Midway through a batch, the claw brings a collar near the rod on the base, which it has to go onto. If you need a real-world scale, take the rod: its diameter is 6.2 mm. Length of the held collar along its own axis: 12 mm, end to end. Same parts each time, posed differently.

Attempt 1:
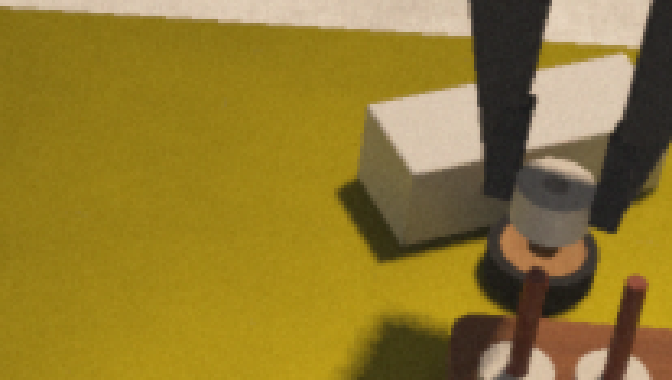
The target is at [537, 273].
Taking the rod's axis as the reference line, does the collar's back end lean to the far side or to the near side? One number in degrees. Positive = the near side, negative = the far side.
0

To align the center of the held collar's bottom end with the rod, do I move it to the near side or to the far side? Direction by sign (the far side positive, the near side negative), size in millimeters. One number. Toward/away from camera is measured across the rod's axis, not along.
0
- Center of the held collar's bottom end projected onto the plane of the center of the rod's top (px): [537, 273]
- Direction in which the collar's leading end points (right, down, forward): [-0.11, 0.75, 0.65]

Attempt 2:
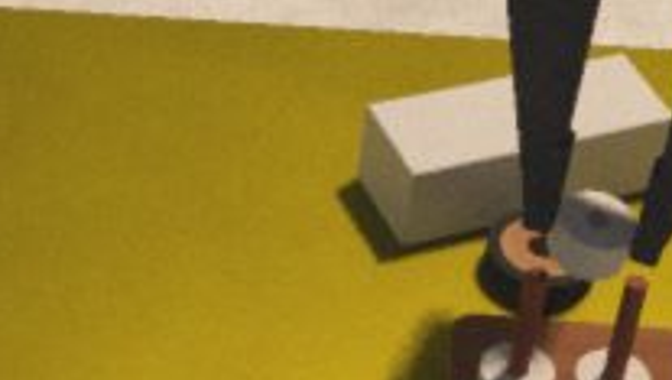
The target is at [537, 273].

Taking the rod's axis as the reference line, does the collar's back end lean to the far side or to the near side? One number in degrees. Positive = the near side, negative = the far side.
+3
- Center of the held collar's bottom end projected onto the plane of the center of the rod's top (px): [579, 280]
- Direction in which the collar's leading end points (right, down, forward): [-0.20, 0.70, 0.69]

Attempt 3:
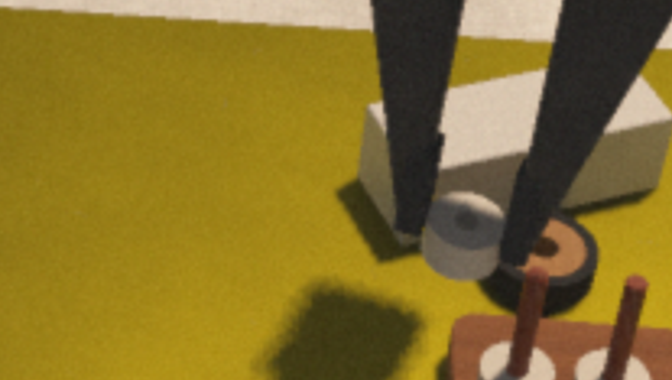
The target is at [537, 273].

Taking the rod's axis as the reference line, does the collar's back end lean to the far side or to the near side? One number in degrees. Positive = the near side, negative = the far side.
+3

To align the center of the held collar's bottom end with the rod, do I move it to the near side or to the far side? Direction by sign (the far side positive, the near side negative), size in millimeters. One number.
-1
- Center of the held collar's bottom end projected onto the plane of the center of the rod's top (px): [459, 255]
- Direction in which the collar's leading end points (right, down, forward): [-0.15, 0.71, 0.69]
